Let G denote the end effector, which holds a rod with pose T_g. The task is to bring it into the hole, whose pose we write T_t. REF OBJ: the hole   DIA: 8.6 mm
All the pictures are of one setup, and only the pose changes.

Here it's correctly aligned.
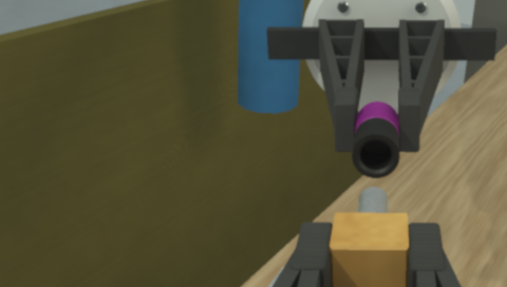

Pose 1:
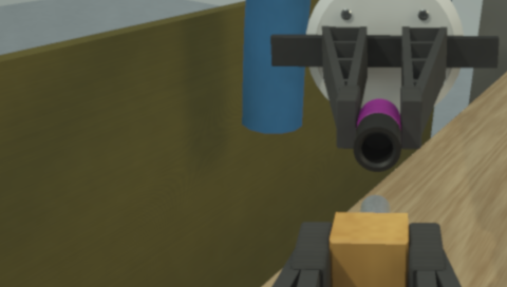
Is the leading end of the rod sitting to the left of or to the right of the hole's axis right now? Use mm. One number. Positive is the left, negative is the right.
-1
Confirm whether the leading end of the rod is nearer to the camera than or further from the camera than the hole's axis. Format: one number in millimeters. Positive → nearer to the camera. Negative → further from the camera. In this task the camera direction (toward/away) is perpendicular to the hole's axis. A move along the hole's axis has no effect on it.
-5
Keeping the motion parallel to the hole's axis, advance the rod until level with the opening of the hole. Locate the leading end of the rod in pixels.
(378, 167)
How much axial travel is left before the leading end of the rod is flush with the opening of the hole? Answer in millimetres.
26 mm

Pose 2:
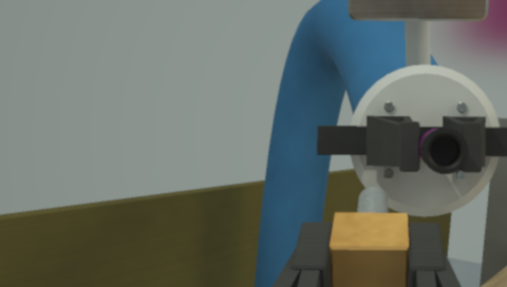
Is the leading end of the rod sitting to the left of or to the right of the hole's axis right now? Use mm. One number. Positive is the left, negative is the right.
19
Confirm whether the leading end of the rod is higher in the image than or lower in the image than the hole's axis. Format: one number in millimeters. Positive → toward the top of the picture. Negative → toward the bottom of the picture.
-10
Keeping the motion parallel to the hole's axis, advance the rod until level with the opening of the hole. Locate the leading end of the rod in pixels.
(377, 188)
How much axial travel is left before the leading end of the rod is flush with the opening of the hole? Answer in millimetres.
Unclear from nearly end-on: about 14 to 34 mm. A look from the side would settle it.

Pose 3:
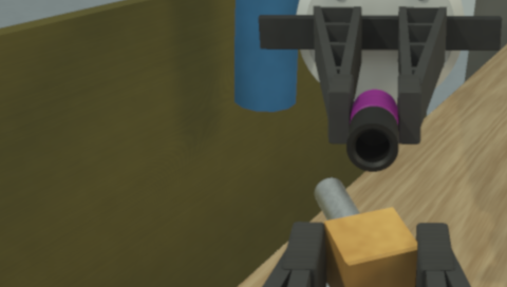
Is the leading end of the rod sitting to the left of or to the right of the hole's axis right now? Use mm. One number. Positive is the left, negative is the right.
9
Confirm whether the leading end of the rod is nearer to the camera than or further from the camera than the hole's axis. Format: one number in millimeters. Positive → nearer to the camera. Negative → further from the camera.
-6
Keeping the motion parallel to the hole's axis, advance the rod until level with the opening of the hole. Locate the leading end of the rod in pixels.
(332, 167)
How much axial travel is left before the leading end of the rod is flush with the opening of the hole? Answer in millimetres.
13 mm
